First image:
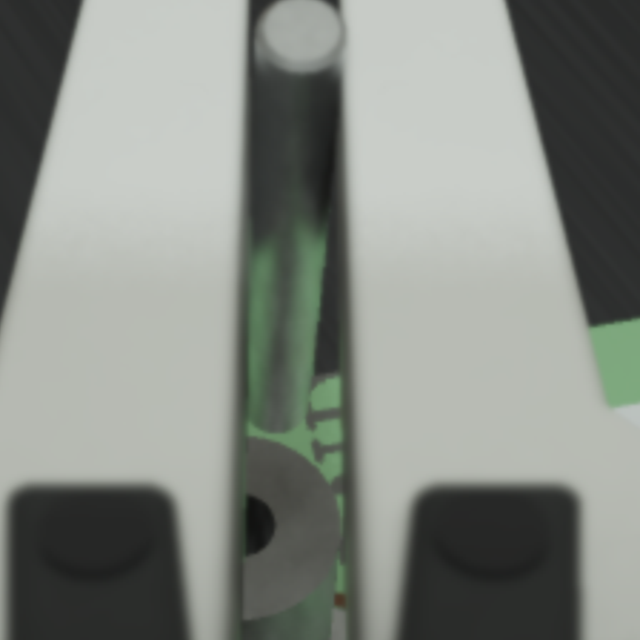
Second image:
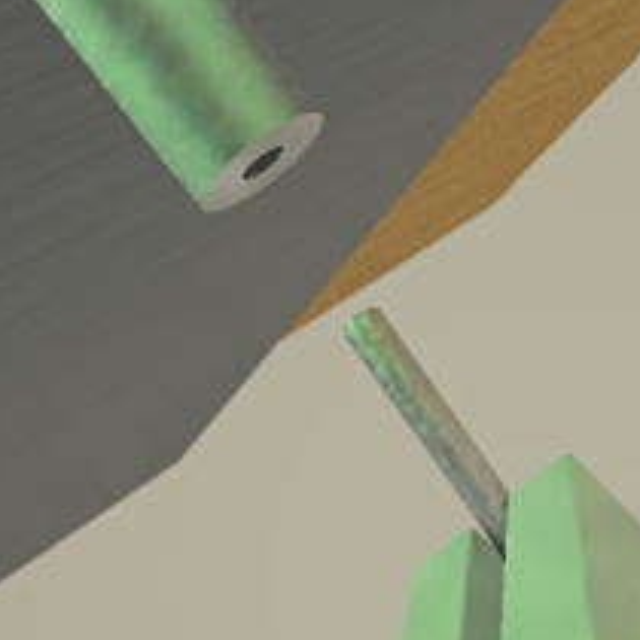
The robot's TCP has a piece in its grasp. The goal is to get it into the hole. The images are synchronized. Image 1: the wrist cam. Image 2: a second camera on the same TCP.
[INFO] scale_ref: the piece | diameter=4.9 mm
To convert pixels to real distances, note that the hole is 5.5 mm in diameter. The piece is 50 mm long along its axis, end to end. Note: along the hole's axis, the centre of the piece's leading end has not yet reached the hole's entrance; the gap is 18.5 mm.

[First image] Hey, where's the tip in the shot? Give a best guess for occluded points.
[275, 404]
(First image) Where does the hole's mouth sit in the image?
[240, 525]
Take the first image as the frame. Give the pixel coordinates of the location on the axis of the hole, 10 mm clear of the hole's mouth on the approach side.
[241, 466]
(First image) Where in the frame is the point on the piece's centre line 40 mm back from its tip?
[295, 124]
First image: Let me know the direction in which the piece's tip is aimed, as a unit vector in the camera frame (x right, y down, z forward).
[-0.04, 0.51, 0.86]
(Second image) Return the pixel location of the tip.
[359, 318]
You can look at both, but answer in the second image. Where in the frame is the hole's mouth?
[262, 163]
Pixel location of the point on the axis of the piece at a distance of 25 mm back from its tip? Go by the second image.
[490, 503]
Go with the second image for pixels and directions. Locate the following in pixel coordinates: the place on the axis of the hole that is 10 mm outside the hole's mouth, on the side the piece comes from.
[323, 241]
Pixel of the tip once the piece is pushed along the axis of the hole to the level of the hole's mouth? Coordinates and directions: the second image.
[250, 177]
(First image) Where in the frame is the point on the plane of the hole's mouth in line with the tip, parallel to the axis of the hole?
[270, 519]
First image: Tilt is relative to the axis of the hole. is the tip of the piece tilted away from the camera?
yes
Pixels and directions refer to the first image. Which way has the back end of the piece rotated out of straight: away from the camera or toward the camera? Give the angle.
Toward the camera, 6°
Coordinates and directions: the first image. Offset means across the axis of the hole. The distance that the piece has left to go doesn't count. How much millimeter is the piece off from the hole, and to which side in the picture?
2 mm to the right
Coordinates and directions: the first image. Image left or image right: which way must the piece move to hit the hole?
Image left
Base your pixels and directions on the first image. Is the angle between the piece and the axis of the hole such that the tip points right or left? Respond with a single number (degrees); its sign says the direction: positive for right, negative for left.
-1
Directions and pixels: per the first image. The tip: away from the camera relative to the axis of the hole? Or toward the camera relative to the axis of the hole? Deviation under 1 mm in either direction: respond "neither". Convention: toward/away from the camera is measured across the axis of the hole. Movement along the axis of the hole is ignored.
neither
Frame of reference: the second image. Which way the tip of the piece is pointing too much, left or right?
It points too much to the right.
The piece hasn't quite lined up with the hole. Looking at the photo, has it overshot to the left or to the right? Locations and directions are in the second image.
It has overshot to the left.
